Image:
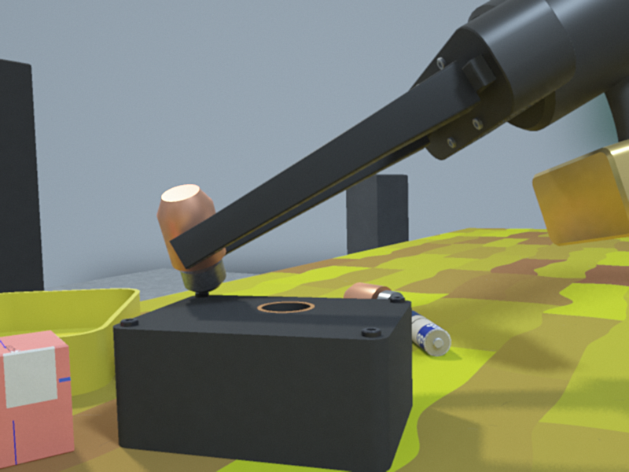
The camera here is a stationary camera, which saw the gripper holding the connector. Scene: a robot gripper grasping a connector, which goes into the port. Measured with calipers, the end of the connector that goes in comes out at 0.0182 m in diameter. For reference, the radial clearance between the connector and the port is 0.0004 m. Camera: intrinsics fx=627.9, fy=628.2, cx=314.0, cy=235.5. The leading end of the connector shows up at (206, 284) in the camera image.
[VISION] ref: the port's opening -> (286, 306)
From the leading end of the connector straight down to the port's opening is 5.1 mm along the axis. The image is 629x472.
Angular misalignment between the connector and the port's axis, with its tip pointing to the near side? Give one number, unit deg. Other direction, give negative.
-22

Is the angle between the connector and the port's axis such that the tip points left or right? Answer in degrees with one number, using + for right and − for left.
11

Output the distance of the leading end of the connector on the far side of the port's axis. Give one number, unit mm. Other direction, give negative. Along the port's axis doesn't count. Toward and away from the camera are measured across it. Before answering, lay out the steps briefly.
Tip at (206, 284), port at (286, 306)
Gap along the axis ≈ 5.1 mm
Pushed straight in, it lands at (207, 296)
Its miss has a component of 13.4 px to the far side
Scale that way ≈ 0.44 px/mm
Offset = 13.4 / 0.44 = 30.5 mm
Answer: 30.5

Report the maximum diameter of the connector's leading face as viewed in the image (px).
30 px

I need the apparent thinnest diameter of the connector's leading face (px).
15 px

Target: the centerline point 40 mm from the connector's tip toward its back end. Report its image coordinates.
(182, 200)

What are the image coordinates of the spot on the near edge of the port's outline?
(287, 311)

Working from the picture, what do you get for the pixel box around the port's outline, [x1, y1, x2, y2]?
[261, 302, 310, 311]

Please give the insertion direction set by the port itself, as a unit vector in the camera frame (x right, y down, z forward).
[0.02, 1.00, 0.08]

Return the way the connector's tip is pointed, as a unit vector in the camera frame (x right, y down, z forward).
[0.16, 0.87, 0.46]

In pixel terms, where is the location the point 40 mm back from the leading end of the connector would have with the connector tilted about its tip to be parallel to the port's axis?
(203, 190)
